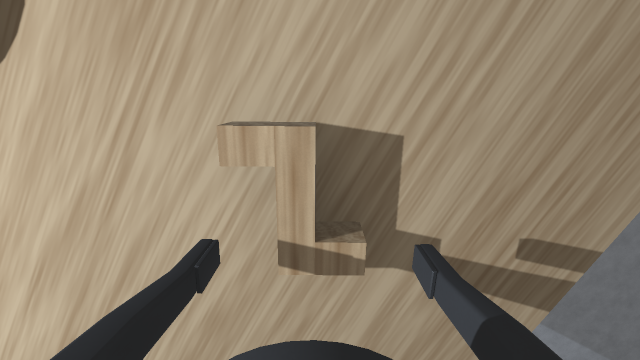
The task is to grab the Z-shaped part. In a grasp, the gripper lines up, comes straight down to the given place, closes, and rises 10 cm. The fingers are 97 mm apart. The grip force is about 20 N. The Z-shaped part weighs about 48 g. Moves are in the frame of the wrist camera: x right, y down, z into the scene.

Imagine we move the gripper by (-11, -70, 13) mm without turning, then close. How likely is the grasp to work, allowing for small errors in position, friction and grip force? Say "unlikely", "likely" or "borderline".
borderline
